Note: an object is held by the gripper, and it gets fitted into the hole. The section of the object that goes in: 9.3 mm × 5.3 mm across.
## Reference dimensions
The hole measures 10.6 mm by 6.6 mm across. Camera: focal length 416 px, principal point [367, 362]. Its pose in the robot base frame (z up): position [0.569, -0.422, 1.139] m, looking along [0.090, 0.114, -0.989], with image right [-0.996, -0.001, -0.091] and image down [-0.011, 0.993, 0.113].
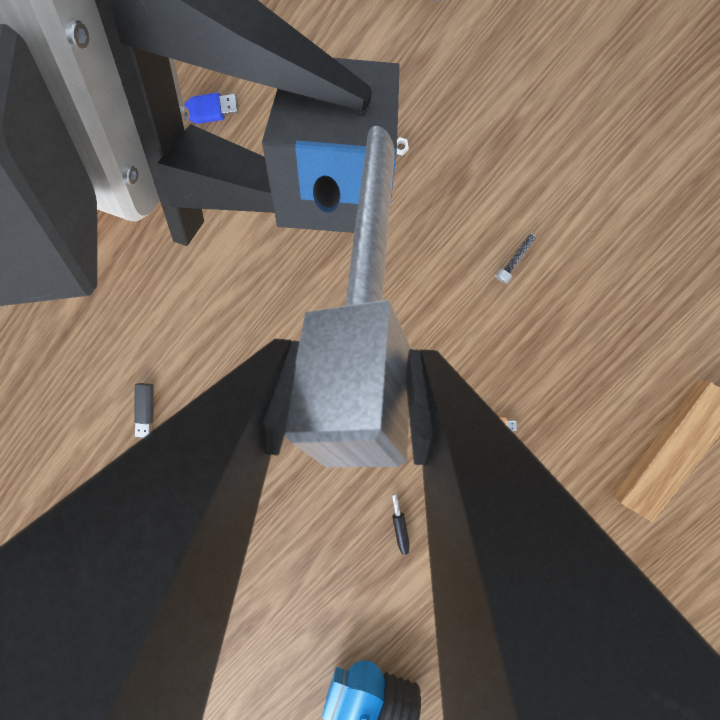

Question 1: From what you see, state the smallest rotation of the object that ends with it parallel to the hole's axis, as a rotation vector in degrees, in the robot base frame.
[0, -1, 1]
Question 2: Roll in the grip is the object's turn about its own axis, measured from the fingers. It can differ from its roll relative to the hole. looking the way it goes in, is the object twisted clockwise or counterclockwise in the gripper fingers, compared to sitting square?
counterclockwise
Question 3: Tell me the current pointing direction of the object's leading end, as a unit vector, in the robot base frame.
[-0.03, -0.81, -0.59]
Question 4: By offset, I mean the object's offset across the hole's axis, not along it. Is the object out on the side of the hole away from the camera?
No
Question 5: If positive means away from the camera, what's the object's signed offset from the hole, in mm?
-14.8 mm
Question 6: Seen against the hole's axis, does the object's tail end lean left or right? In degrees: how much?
Left, 2 deg
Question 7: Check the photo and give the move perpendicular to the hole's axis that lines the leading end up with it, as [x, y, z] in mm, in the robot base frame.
[13.7, 7.2, -9.9]
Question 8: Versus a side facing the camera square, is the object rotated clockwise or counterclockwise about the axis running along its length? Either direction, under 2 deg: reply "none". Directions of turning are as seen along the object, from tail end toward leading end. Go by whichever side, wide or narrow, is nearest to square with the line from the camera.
Counterclockwise
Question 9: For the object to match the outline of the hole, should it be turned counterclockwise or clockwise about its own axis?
Clockwise
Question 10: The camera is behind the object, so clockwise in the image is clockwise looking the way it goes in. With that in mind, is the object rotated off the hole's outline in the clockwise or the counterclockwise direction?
It's rotated off in the counterclockwise direction.
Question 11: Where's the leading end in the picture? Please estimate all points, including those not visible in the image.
[381, 145]
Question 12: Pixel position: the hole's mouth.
[326, 194]
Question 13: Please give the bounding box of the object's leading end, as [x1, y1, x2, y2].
[370, 127, 391, 162]
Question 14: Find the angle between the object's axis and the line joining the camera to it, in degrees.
33 deg
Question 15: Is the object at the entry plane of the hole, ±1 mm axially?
Yes
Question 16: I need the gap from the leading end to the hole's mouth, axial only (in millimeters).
0.2 mm
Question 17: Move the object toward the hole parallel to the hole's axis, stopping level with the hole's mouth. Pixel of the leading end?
[381, 144]
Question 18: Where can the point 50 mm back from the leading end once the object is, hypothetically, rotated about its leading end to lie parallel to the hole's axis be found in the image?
[368, 346]
